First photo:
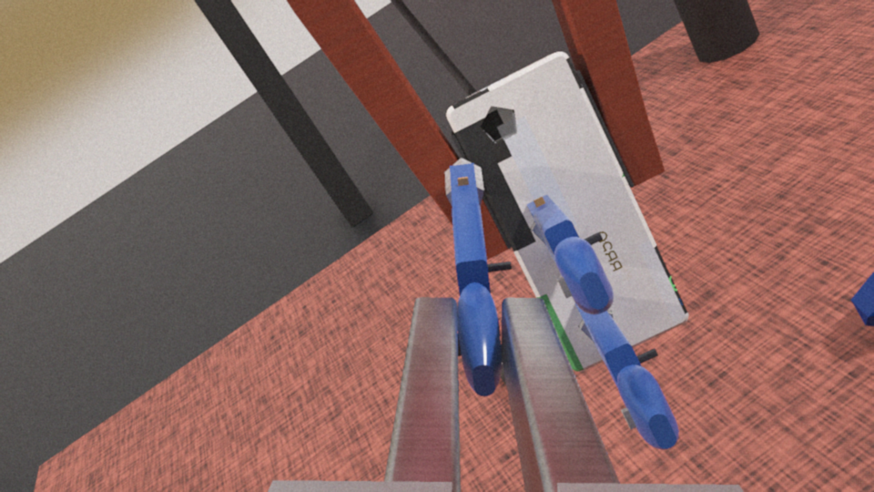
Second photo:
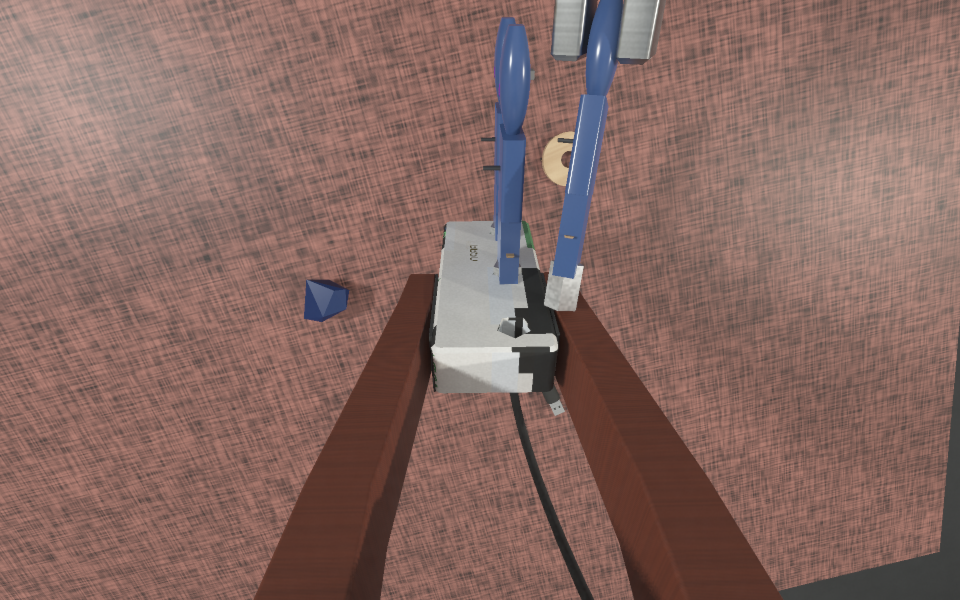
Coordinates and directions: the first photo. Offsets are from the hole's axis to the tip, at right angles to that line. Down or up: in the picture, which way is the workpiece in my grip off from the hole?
down
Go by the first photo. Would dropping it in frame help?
No
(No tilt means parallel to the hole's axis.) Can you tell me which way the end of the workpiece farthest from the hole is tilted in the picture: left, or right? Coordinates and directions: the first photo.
Right
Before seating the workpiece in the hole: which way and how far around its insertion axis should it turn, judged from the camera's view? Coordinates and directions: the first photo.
counterclockwise 19°
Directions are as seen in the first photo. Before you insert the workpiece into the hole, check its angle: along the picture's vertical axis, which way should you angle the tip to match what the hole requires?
Down
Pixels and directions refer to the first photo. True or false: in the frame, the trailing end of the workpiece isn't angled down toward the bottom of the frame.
False
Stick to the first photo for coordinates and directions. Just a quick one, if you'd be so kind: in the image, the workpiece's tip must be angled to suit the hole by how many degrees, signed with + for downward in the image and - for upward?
+20°
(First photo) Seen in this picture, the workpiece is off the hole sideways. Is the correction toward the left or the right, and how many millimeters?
Toward the right, 9.9 mm
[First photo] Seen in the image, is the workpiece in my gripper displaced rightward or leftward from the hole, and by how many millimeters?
Leftward, 9.9 mm
